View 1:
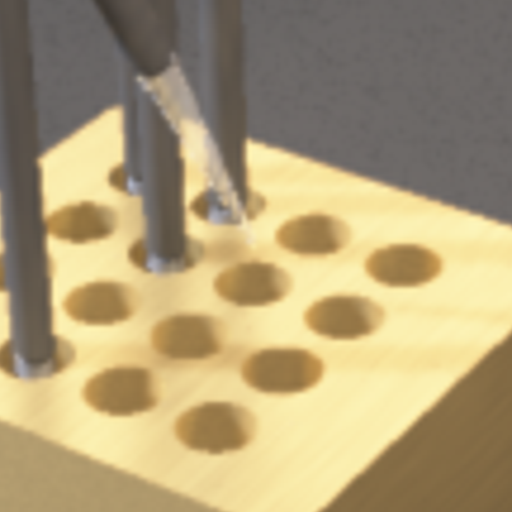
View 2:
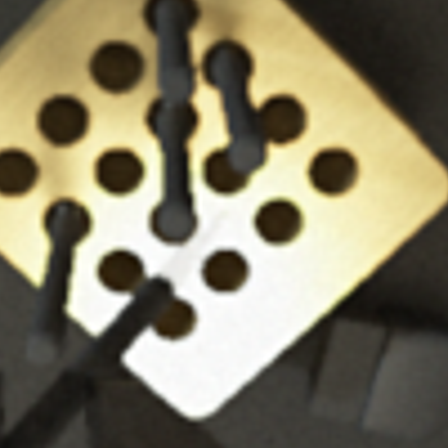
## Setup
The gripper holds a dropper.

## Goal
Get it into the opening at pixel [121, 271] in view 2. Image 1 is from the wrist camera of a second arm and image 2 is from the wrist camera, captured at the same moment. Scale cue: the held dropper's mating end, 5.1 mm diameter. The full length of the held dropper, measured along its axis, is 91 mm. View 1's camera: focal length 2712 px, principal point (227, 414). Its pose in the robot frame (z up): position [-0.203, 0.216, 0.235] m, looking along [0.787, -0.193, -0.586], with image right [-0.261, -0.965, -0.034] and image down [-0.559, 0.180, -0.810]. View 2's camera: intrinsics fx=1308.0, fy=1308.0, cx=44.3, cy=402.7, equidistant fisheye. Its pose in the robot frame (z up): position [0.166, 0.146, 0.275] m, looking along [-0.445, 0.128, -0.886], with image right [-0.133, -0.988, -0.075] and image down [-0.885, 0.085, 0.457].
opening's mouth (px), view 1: (124, 390)
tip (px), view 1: (253, 242)
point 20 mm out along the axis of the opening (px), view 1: (114, 256)
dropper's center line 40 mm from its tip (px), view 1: (126, 12)
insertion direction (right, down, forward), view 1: [0.03, 0.81, 0.59]
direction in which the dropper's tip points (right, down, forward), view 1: [0.39, 0.65, 0.66]
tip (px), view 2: (225, 213)
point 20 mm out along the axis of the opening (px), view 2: (118, 311)
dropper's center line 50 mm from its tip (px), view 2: (117, 338)
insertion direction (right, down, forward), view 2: [0.08, -0.46, 0.89]
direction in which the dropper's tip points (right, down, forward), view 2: [0.44, -0.50, 0.74]
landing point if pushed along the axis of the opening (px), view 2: (222, 196)
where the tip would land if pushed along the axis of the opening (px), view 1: (255, 305)
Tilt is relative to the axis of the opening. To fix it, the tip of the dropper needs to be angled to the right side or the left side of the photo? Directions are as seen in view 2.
It needs to be angled to the left side.
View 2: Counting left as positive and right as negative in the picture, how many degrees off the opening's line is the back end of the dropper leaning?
22.4°
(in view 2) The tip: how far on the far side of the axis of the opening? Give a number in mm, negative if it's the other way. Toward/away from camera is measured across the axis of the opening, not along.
-14.7
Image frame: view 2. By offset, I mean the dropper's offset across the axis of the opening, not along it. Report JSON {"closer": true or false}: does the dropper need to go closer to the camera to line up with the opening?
{"closer": false}
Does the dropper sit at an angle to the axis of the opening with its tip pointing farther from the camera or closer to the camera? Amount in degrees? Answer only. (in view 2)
closer, 4.8 degrees
